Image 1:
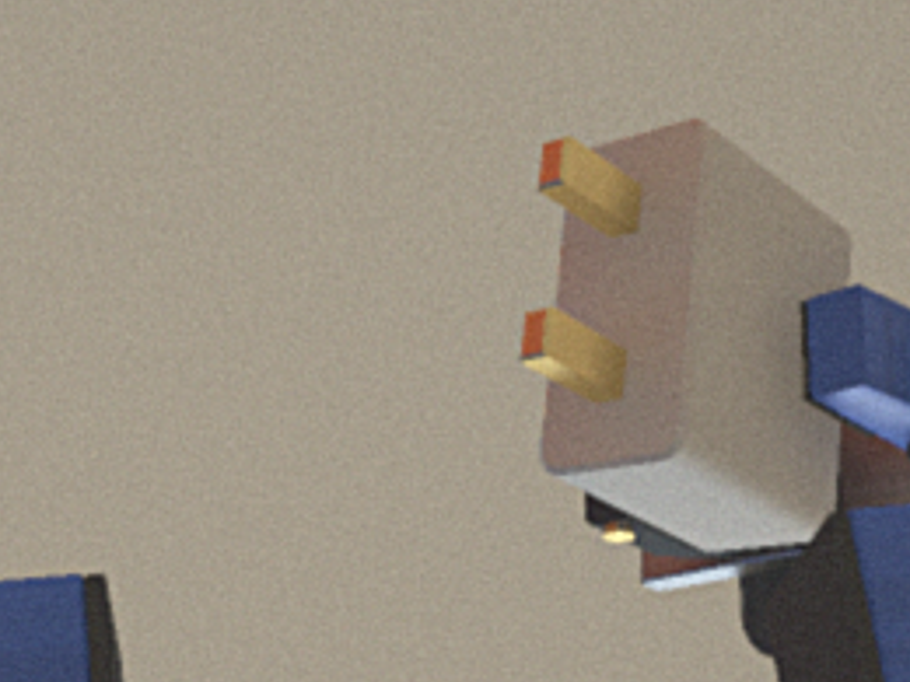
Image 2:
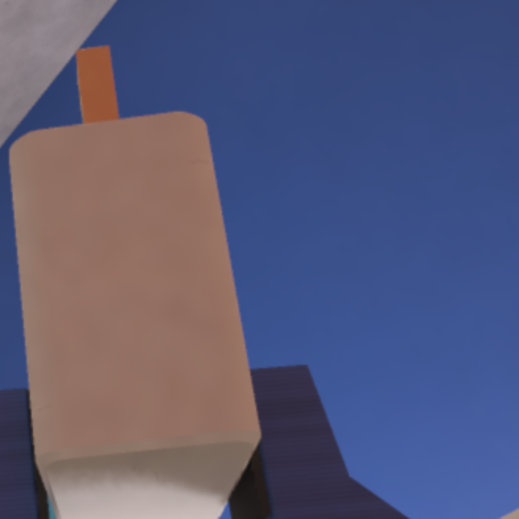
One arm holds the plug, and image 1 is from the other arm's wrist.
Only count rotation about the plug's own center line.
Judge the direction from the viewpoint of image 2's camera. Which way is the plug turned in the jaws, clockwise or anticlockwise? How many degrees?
Anticlockwise, 5°
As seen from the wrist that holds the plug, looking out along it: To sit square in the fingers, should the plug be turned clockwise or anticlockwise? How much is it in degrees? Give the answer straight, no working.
Clockwise, 5°
